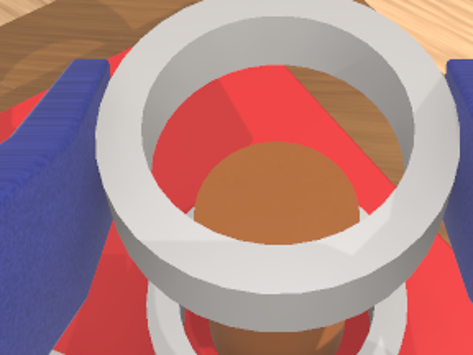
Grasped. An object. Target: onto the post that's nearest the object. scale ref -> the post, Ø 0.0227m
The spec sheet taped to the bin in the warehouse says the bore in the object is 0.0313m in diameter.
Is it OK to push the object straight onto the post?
Yes. It's lined up and straight, so guide it straight on.
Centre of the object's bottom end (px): (277, 164)
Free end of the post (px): (276, 211)
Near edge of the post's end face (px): (276, 292)
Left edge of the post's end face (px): (194, 212)
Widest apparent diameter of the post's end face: 165 px
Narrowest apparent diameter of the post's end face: 150 px
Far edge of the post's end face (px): (276, 141)
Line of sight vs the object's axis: 31.5°
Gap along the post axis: 13.8 mm
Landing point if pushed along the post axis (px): (277, 218)
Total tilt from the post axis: 0.3°
